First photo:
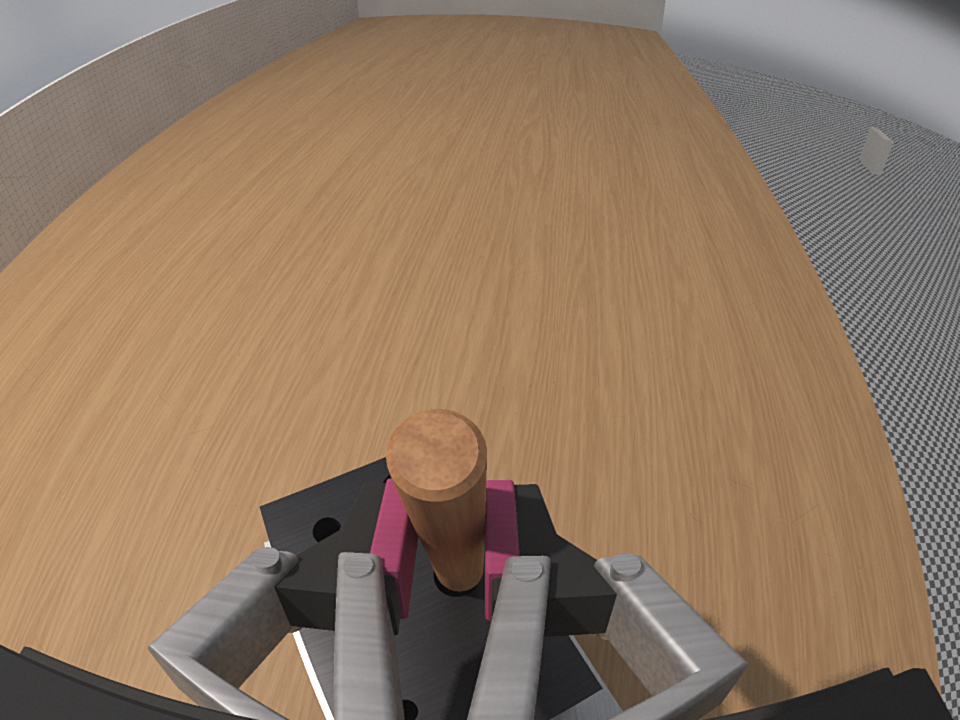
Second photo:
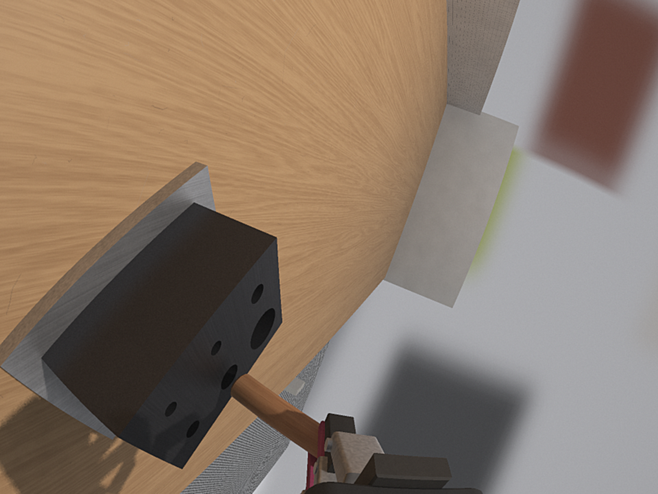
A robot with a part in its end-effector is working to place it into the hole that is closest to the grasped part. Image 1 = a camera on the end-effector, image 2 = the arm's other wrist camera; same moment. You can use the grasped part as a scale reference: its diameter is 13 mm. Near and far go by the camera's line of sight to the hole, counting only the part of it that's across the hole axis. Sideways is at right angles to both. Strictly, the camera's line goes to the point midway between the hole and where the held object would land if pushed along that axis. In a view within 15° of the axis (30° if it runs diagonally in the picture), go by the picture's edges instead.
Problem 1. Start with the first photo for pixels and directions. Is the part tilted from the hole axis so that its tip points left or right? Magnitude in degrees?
right, 1°
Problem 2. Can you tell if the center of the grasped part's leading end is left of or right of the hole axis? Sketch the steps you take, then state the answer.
Tip at [459, 569], hole at [456, 575]
Gap along the axis ≈ 5.3 mm
Pushed straight in, it lands at [460, 575]
Its miss has a component of 3.7 px right
Scale that way ≈ 3.52 px/mm
Offset = 3.7 / 3.52 = 1.1 mm
Final answer: right
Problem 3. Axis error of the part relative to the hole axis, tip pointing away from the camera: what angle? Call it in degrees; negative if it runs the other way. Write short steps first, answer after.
If it were straight, the part would be seen about 20° from end-on
It's seen about 11° from end-on
Its rear end leans 20 - 11 = 9° towards the camera, so its tip points away from the camera
Final answer: 9
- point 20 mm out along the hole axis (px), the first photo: [453, 549]
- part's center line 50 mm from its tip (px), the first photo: [449, 520]
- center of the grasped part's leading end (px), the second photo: [238, 384]
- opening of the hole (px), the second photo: [229, 377]
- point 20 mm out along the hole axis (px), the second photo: [266, 398]
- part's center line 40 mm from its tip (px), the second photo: [310, 435]
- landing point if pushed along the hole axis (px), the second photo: [229, 378]
